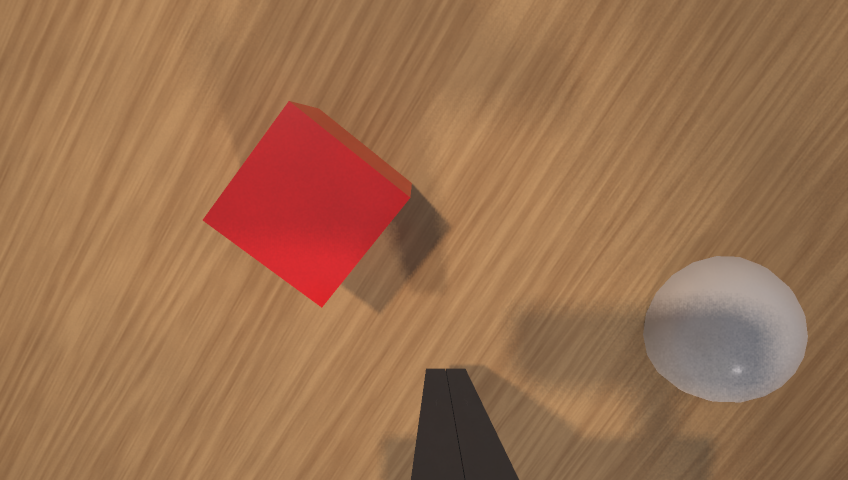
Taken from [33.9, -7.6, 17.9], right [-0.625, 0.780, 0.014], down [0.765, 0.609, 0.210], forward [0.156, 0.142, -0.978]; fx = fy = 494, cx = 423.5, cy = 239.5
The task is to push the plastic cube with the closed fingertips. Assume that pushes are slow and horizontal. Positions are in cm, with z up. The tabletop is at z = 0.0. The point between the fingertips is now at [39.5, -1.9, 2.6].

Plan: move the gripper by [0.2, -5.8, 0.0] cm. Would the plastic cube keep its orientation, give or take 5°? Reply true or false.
false
